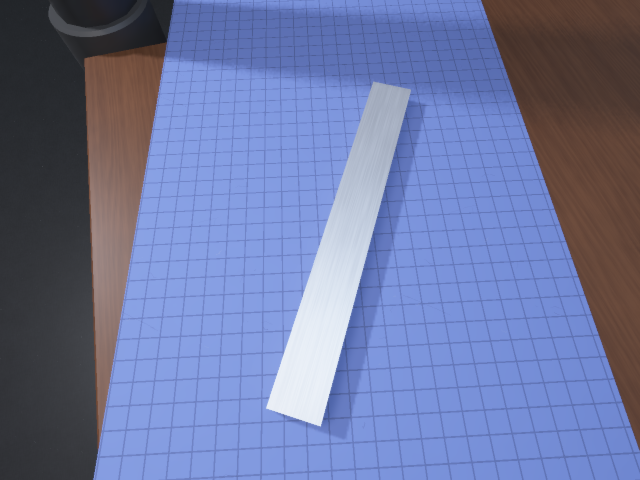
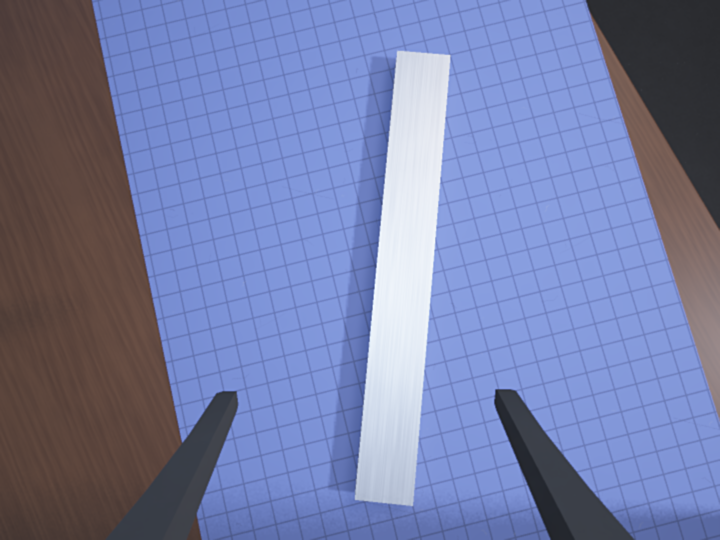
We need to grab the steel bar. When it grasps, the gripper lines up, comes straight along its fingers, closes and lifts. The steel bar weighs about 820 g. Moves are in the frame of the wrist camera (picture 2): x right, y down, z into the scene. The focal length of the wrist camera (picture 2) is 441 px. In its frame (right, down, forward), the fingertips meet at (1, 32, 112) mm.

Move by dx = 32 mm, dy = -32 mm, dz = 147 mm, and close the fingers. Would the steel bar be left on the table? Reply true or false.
false
